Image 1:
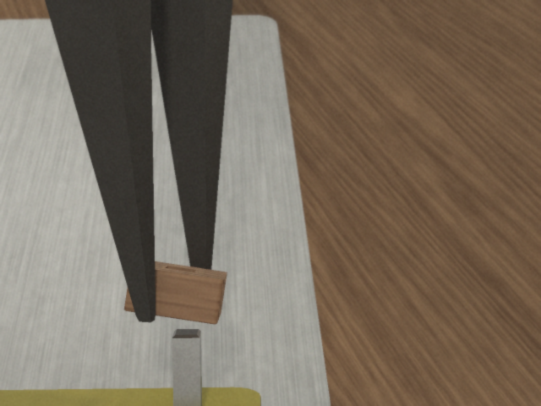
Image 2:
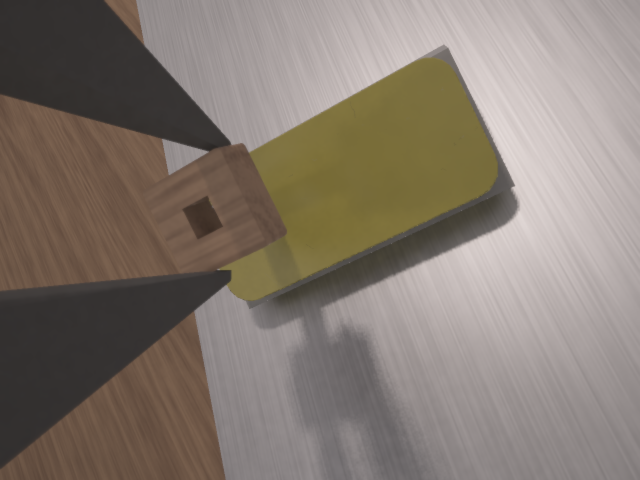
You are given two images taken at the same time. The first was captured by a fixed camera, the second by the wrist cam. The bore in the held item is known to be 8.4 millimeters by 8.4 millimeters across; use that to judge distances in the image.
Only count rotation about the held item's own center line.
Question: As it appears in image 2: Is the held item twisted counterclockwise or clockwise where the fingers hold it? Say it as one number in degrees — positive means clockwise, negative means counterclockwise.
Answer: -23

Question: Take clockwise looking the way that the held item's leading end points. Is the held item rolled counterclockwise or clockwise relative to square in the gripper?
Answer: Counterclockwise

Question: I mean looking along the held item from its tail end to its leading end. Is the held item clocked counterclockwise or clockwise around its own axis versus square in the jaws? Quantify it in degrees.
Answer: 23° counterclockwise
